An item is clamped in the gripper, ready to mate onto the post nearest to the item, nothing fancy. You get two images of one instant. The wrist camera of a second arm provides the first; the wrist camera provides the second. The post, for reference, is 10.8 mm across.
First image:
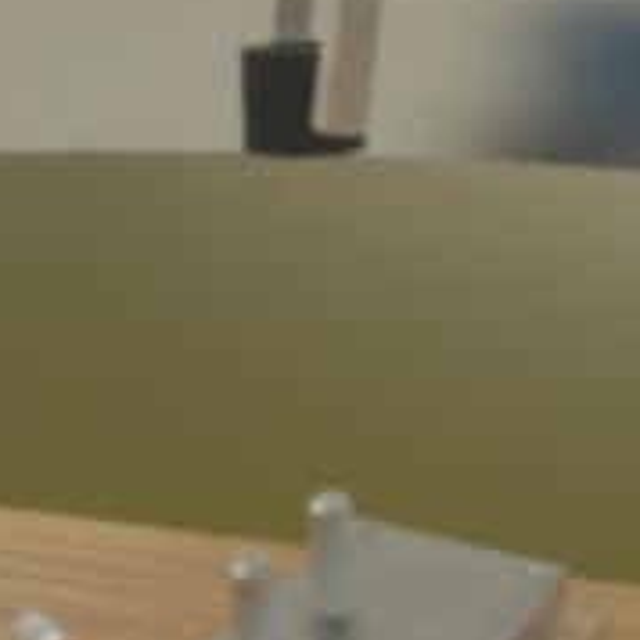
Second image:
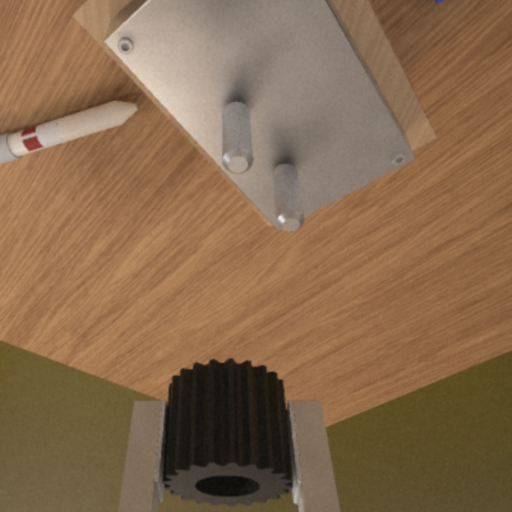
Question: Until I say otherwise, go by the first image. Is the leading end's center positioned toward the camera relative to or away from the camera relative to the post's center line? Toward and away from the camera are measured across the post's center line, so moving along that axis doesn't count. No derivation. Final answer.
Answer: Away
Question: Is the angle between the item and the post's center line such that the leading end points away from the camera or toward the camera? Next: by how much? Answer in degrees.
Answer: 0°
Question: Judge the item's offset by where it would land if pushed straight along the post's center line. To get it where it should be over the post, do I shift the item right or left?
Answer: right
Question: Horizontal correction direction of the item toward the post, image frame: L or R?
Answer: R
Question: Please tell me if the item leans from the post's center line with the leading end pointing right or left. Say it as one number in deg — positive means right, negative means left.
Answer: 0
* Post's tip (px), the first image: [330, 497]
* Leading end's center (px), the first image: [305, 147]
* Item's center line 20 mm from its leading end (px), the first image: [303, 60]
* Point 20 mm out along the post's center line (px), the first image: [328, 422]
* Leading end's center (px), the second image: [226, 388]
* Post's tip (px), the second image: [237, 164]
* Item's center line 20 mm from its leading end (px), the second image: [227, 470]
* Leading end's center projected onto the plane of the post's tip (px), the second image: [223, 169]
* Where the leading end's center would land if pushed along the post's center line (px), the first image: [315, 490]
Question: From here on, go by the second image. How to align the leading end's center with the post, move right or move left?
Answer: Right
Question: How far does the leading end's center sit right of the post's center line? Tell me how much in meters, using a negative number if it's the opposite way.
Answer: -0.0049
